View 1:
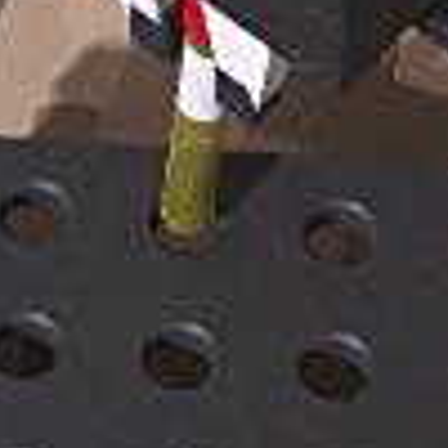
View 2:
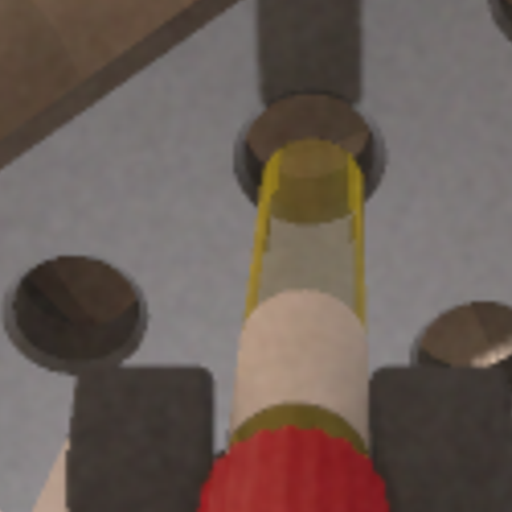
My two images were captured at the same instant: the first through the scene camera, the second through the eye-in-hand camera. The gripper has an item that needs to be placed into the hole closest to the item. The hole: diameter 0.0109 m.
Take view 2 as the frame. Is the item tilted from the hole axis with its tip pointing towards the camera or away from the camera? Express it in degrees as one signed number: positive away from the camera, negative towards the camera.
9
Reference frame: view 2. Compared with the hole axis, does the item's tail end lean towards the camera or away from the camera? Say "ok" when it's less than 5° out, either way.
Towards
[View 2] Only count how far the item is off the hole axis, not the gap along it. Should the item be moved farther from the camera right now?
No
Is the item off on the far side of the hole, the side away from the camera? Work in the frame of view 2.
Yes
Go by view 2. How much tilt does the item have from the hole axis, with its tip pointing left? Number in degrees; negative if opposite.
-3
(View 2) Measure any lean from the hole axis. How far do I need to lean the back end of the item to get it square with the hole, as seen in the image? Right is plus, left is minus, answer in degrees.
3°
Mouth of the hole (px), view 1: (187, 222)
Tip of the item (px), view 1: (185, 217)
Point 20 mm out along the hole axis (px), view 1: (192, 158)
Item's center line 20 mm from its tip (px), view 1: (198, 138)
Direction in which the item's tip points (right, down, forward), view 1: [-0.05, 0.67, 0.74]
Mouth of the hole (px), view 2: (309, 158)
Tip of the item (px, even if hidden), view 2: (312, 182)
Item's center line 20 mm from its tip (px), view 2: (306, 288)
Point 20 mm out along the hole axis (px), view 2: (318, 297)
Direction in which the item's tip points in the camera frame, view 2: [0.05, -0.30, 0.95]
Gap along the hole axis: 3 mm
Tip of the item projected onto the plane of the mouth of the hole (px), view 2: (311, 165)
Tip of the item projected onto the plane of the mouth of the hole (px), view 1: (185, 226)
